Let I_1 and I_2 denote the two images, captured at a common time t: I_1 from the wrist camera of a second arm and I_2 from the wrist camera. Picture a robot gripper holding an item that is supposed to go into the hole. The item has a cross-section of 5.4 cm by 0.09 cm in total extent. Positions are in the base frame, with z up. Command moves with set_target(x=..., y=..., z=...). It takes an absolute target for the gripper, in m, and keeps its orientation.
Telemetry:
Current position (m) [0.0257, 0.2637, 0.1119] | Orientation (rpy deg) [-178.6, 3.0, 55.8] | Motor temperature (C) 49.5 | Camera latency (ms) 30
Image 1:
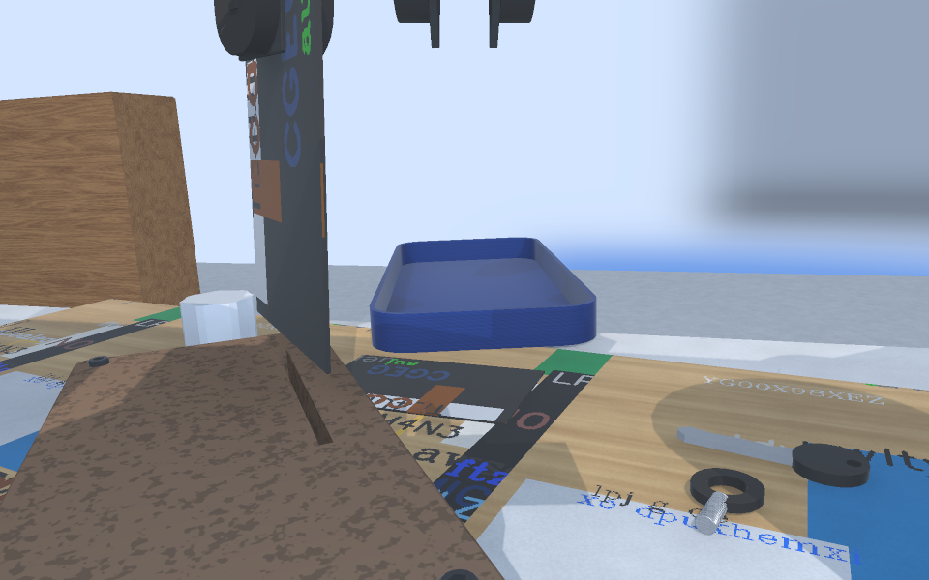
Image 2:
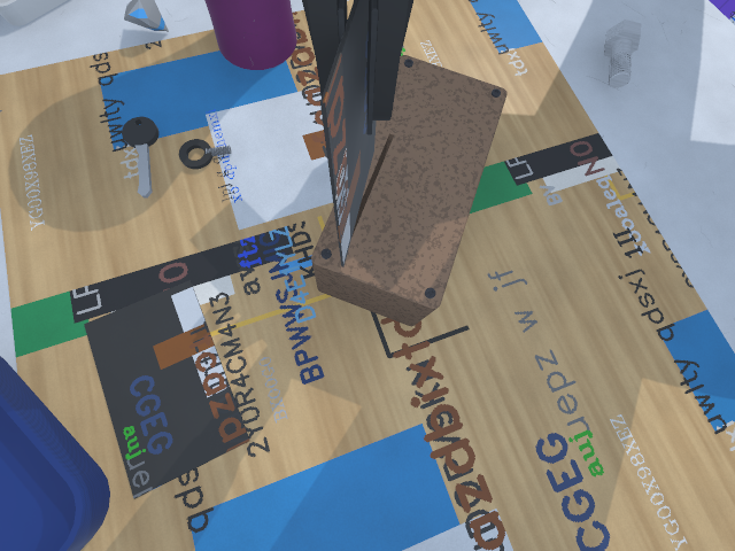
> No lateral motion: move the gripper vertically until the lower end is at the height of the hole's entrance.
set_target(x=0.0257, y=0.2637, z=0.1058)

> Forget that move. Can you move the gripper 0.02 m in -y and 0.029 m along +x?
set_target(x=0.0547, y=0.2437, z=0.1119)
